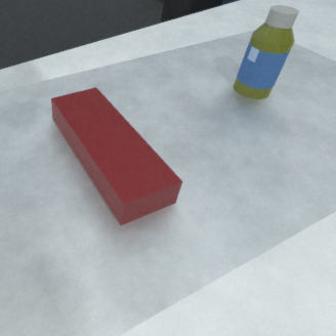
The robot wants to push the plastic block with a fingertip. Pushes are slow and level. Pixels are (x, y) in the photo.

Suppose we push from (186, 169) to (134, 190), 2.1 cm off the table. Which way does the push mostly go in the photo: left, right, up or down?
left

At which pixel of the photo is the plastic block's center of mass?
(106, 144)

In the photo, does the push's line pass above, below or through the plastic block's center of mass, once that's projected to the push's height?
Below it

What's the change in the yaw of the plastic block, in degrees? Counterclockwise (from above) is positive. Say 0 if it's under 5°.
-24
